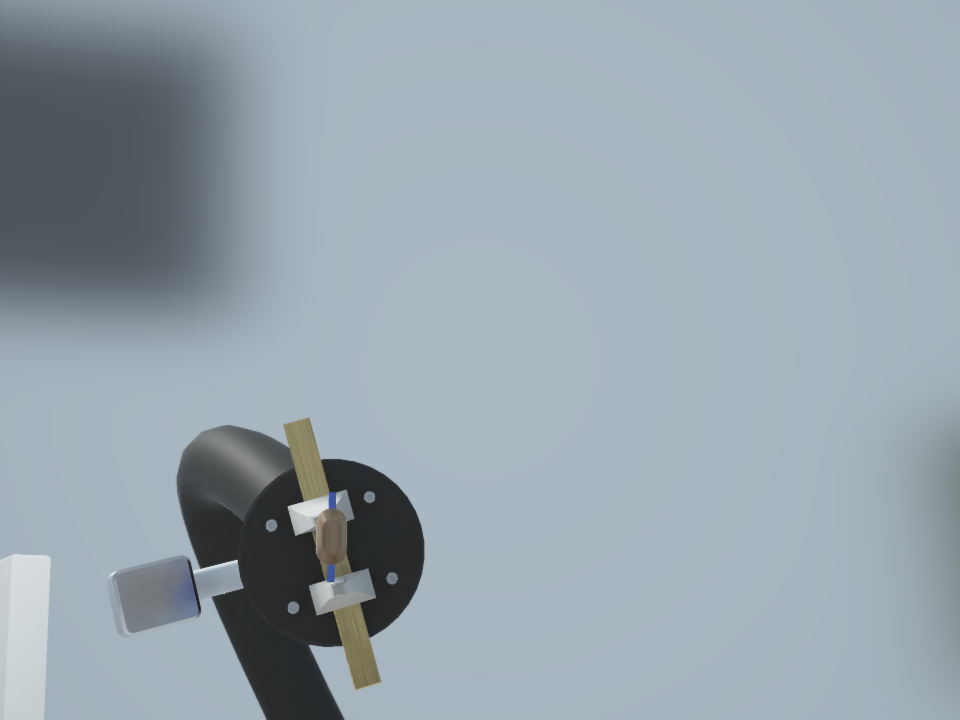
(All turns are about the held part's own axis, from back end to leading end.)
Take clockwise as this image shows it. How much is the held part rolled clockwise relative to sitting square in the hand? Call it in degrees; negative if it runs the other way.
16
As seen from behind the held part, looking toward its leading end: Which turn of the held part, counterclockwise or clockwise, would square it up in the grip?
Clockwise
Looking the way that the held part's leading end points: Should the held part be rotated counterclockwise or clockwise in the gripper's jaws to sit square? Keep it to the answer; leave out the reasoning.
Clockwise
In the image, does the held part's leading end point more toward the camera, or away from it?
Toward
